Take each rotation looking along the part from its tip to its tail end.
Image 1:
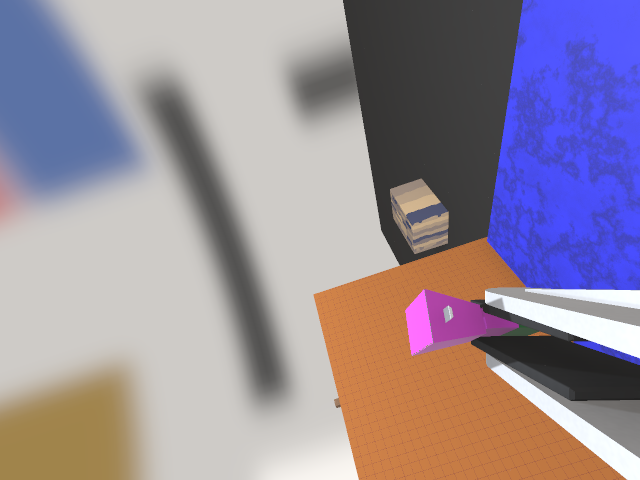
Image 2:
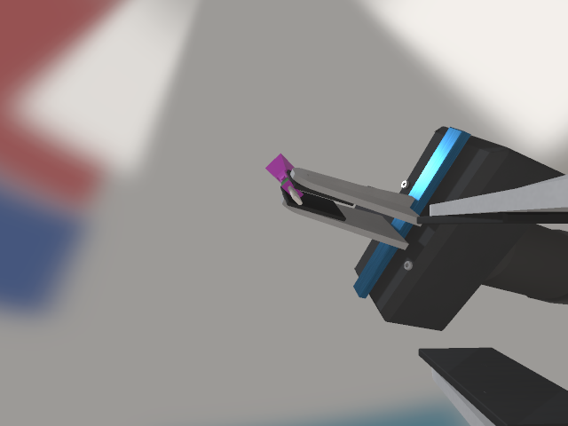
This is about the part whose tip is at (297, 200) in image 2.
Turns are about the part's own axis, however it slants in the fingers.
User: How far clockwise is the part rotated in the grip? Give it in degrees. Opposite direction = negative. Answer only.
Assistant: 25.9
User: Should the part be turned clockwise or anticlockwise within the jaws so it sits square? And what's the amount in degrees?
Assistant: 25.9° anticlockwise
